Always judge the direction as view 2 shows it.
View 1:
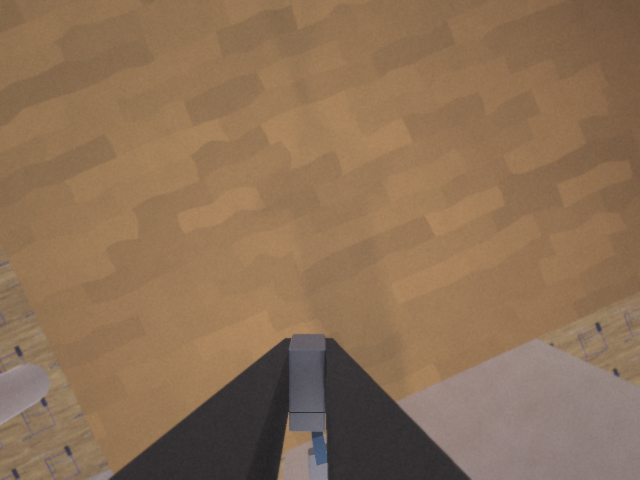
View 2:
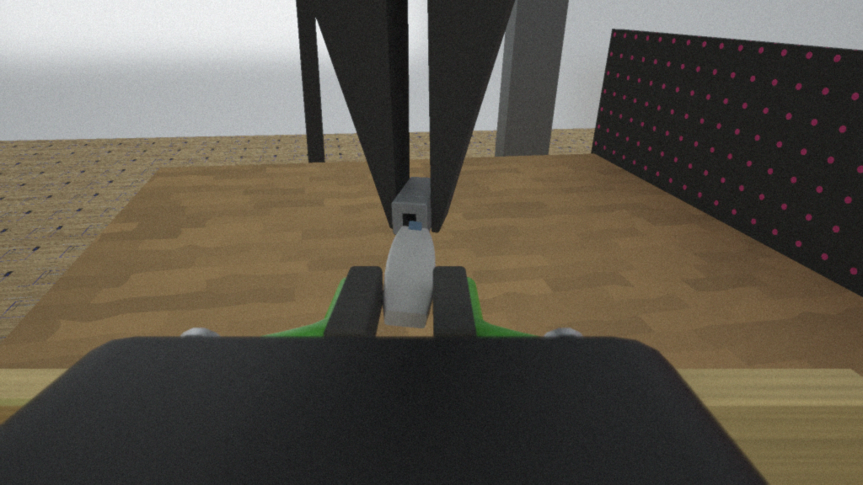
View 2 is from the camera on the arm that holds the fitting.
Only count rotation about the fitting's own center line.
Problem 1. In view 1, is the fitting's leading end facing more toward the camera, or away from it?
toward
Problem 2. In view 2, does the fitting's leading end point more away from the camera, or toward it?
away
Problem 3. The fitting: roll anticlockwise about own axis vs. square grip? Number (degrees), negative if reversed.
-6.5
